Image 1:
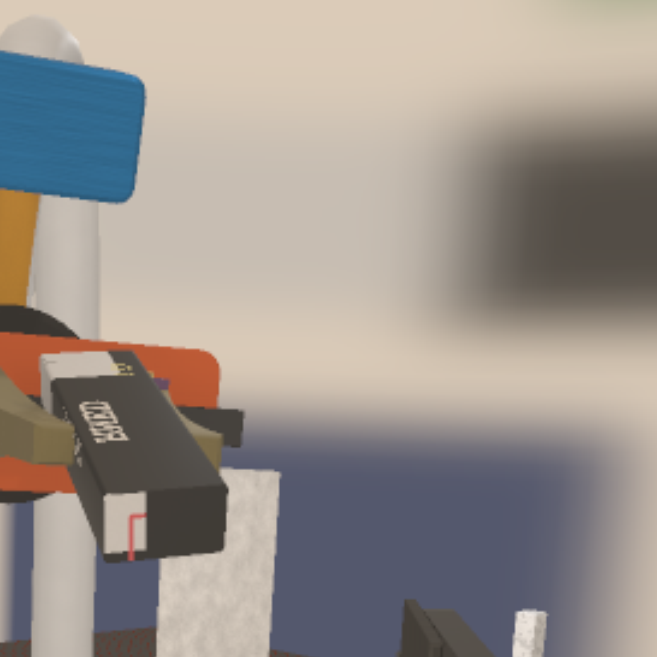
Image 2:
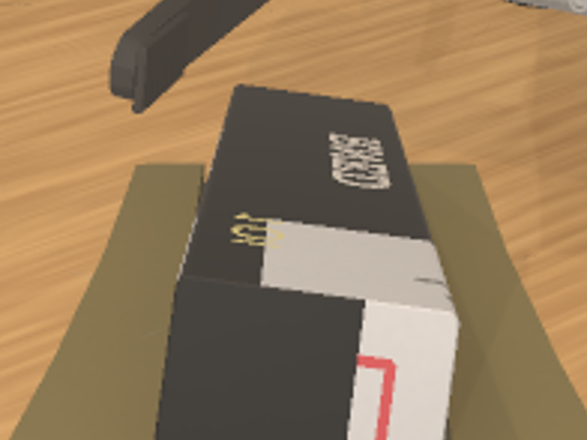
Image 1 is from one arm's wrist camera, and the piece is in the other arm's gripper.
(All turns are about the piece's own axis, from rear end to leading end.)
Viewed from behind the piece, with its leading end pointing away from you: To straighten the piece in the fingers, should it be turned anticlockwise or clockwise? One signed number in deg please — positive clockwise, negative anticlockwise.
-8
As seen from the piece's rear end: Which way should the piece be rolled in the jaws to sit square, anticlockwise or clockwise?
Anticlockwise
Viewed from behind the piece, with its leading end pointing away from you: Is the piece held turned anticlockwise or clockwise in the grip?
Clockwise
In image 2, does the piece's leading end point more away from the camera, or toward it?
Away
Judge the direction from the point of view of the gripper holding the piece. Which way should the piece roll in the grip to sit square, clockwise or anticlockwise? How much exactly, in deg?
8° anticlockwise
